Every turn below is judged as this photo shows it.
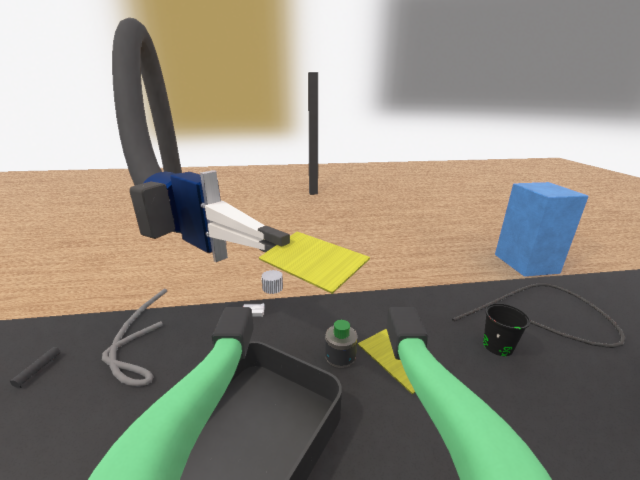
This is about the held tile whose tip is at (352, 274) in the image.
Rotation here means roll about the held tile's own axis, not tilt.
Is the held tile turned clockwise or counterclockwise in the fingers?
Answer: counterclockwise

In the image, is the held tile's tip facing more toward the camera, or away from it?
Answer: toward
